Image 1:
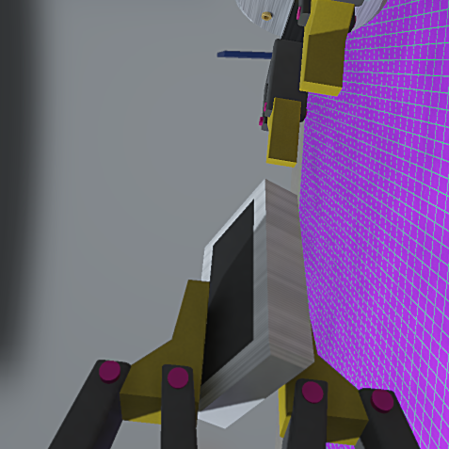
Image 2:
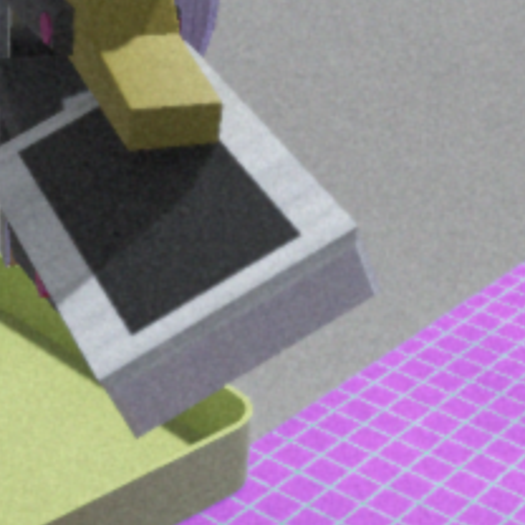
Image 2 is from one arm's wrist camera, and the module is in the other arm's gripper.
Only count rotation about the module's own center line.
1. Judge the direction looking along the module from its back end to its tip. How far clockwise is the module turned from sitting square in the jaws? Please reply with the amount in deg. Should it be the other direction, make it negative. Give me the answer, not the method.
+27
